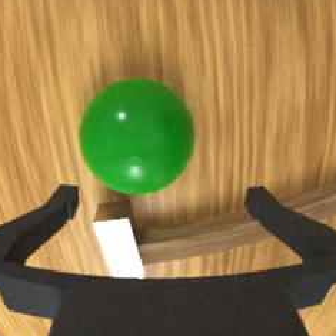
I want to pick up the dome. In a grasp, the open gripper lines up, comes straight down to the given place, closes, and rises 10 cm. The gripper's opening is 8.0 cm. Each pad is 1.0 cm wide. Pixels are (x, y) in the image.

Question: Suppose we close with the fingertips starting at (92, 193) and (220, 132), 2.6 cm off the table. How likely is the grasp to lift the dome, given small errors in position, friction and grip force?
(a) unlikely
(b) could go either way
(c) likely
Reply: a
